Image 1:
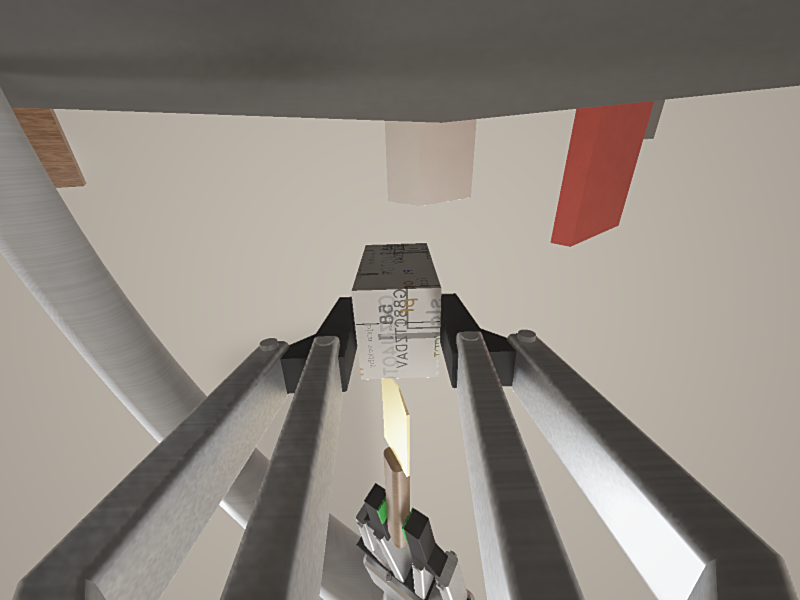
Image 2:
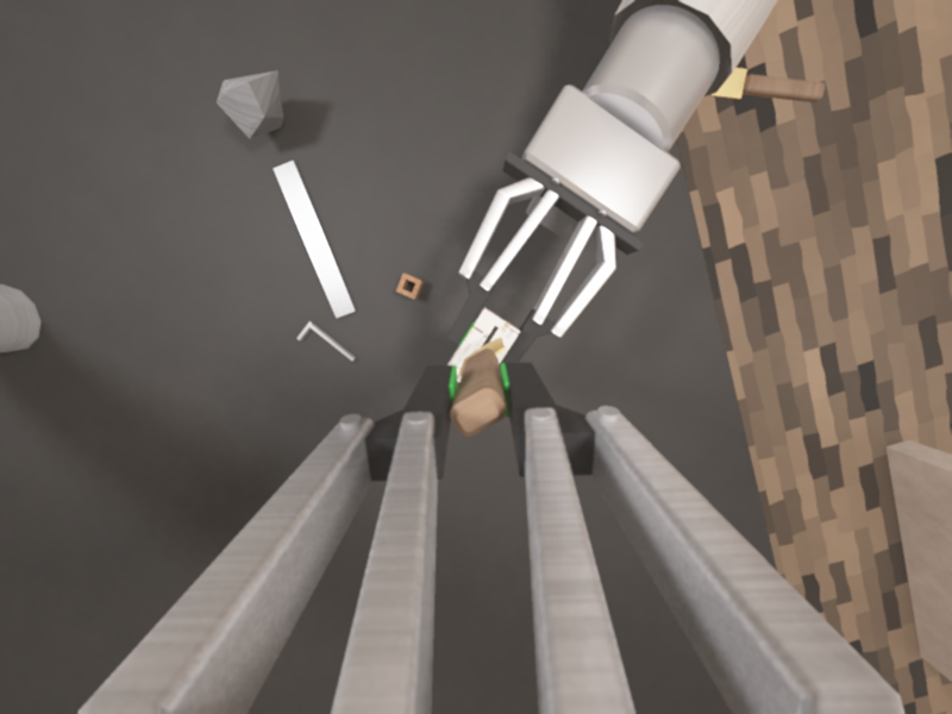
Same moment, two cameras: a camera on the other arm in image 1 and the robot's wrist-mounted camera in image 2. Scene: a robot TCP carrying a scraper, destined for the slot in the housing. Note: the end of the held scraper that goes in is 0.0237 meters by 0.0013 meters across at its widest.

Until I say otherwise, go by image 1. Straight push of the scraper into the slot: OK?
No. Roll the scraper 26° anticlockwise, as seen from its back end. Shift the scraper 2.0 mm to the right. Then slide it straight in.
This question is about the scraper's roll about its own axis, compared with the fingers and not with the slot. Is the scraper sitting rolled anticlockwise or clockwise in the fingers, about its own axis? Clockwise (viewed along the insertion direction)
Anticlockwise
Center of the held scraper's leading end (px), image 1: (394, 381)
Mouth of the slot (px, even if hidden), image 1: (397, 348)
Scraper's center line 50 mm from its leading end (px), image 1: (396, 460)
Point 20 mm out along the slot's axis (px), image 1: (399, 388)
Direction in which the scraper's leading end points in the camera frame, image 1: [-0.02, -0.89, -0.46]
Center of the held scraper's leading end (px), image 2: (483, 346)
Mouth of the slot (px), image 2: (485, 343)
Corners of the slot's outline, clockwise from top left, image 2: (495, 325), (499, 327), (476, 362), (472, 359)
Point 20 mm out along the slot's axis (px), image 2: (486, 348)
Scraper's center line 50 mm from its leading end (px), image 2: (481, 364)
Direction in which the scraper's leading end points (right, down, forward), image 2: [0.03, -0.18, 0.98]
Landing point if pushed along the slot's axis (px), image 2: (482, 342)
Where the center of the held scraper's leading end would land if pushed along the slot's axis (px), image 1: (392, 347)
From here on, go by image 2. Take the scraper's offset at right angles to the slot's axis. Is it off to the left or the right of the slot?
left
